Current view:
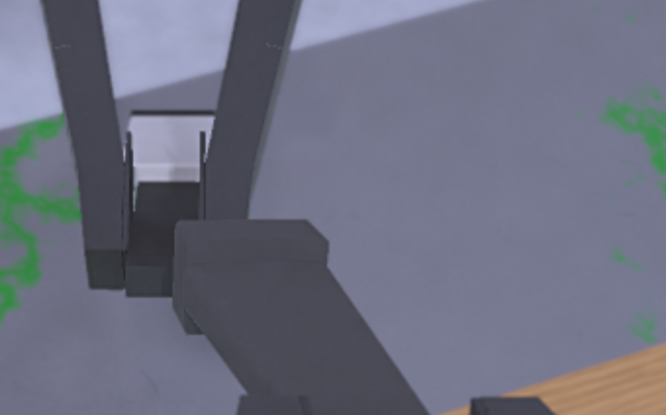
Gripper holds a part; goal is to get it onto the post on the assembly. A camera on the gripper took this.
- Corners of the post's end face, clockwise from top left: (124, 266), (199, 266), (198, 297), (125, 297)

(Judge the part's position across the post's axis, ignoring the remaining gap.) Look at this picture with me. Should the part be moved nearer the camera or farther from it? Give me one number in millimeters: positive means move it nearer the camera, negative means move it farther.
-3.6 mm

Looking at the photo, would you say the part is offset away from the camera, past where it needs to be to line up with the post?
No

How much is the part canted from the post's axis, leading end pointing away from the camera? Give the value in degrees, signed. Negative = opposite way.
2

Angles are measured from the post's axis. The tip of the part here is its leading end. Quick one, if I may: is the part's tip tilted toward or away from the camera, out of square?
Away
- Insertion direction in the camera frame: [0.03, -0.48, 0.88]
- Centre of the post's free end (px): (162, 282)
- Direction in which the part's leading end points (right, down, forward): [-0.15, -0.44, 0.89]
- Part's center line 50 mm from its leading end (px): (339, 404)

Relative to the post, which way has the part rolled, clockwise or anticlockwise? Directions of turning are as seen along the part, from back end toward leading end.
Clockwise

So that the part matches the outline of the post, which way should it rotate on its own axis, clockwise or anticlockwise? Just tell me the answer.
Anticlockwise

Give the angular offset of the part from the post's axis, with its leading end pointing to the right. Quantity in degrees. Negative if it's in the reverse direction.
-10

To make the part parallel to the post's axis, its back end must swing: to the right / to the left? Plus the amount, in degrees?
Left, 10 deg
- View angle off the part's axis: 21 deg
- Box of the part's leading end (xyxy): [171, 218, 310, 310]
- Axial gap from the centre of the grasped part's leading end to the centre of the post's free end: 3.0 mm
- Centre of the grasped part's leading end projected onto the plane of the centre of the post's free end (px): (239, 258)
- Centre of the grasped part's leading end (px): (240, 264)
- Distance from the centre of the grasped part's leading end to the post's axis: 11.9 mm
